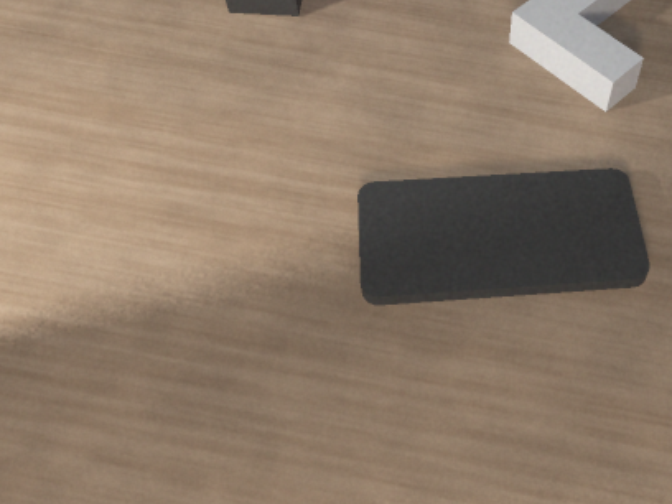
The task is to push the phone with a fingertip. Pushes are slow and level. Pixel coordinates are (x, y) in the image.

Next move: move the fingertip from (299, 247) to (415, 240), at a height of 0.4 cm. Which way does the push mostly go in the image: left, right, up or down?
right

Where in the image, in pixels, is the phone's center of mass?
(500, 233)

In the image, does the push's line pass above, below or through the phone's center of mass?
Through it

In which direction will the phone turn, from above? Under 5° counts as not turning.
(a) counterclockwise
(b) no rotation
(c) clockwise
b
